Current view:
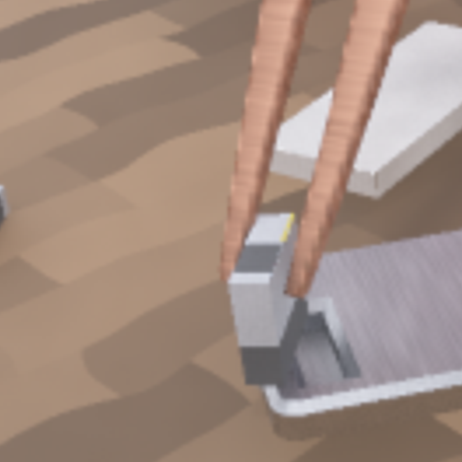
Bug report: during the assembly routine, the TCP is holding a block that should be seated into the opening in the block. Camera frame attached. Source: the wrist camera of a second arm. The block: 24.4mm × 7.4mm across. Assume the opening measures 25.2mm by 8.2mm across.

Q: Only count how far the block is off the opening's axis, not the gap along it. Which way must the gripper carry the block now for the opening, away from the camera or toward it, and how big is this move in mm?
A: Away from the camera, 3.1 mm.
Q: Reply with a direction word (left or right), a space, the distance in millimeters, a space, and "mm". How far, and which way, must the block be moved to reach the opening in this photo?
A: right 7.2 mm
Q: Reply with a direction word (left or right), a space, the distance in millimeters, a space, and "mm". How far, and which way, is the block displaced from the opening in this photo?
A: left 7.2 mm
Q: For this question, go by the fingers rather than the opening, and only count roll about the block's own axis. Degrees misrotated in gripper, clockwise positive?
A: -17°
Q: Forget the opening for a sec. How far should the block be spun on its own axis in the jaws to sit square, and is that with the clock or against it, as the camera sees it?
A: 17 degrees with the clock
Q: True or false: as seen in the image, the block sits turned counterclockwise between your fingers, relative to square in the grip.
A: True
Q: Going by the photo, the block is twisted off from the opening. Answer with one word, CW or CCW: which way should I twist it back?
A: CCW
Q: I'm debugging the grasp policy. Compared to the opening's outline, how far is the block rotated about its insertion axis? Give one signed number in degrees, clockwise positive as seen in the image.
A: 22°
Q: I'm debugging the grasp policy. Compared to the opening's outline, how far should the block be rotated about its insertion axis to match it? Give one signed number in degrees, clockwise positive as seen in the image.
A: -22°
